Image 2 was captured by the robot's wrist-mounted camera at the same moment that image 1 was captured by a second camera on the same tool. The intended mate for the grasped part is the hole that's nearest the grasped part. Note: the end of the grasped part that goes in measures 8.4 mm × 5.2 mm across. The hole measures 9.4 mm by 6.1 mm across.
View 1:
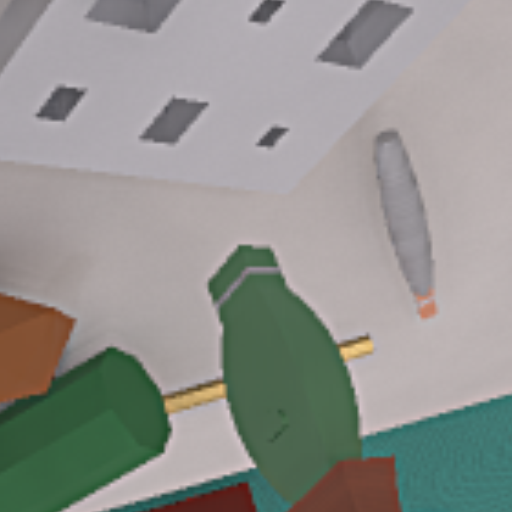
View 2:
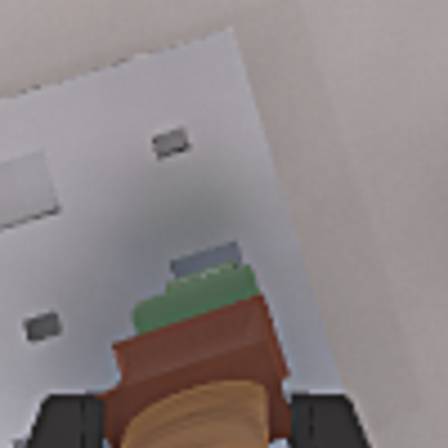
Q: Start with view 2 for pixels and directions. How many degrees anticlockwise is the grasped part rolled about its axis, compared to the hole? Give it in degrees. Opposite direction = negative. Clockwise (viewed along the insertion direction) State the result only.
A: 1
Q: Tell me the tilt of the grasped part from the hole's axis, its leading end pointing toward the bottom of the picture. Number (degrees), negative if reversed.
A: -1
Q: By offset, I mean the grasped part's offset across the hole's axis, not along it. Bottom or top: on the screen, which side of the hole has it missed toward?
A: top
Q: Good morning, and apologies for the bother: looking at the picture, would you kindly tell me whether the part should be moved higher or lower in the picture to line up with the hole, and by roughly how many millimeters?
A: Lower, by 2.3 mm
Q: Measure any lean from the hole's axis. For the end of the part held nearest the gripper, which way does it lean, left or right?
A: left
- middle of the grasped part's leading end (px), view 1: (238, 264)
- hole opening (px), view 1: (173, 121)
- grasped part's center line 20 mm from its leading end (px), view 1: (291, 397)
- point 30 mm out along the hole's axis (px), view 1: (237, 304)
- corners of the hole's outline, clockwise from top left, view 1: (172, 97), (209, 103), (174, 144), (138, 139)
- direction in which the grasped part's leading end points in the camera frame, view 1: [-0.38, -0.73, 0.57]
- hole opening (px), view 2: (210, 273)
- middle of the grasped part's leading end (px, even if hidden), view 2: (207, 290)
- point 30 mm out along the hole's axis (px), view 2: (215, 322)
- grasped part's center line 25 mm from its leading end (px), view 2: (202, 341)
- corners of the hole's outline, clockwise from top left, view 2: (169, 261), (236, 240), (250, 285), (183, 307)
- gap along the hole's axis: 23.8 mm
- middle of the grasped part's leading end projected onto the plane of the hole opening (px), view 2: (204, 255)
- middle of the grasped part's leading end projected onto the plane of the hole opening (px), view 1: (187, 123)
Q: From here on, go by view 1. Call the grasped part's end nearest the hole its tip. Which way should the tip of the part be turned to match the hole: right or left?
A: Right
